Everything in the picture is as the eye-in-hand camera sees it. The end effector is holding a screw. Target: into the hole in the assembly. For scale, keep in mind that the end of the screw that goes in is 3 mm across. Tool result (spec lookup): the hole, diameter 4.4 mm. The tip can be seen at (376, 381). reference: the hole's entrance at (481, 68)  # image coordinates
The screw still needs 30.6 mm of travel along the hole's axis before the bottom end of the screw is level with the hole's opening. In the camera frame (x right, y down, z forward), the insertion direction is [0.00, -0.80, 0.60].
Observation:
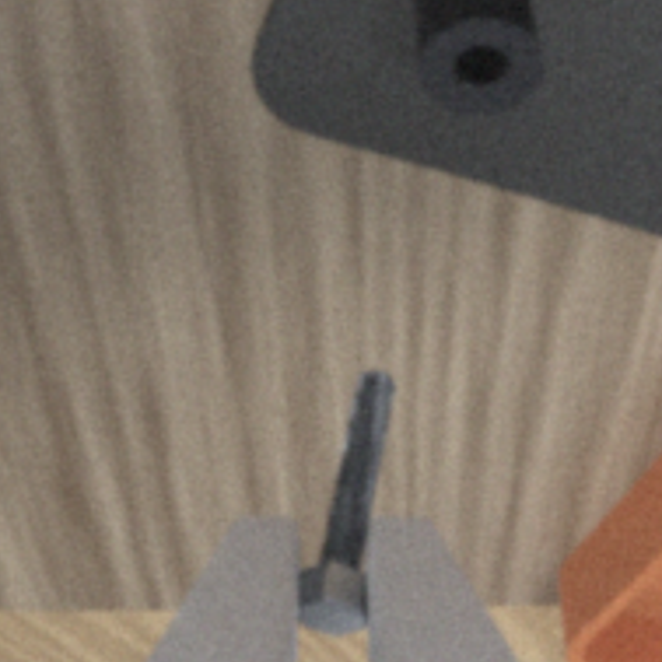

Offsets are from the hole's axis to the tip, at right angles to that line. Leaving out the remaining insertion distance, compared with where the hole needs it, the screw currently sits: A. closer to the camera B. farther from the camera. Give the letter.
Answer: B
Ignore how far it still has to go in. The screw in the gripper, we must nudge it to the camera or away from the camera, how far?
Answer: To the camera, 5 mm.
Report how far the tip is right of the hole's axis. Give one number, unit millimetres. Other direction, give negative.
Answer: -10
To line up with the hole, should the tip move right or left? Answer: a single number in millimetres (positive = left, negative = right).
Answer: -10
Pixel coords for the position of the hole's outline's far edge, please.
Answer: (482, 88)
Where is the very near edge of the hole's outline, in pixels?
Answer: (480, 48)
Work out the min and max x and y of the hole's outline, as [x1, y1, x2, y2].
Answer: [456, 48, 506, 88]
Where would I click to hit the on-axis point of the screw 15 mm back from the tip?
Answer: (343, 549)
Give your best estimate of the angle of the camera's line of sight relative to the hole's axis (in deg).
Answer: 38
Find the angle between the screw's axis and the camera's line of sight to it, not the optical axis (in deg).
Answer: 51
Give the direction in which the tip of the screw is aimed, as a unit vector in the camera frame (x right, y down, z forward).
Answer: [0.17, -0.80, 0.58]
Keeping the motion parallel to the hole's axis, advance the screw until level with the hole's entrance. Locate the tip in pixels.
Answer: (369, 118)
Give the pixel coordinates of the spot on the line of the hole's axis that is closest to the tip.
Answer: (512, 330)
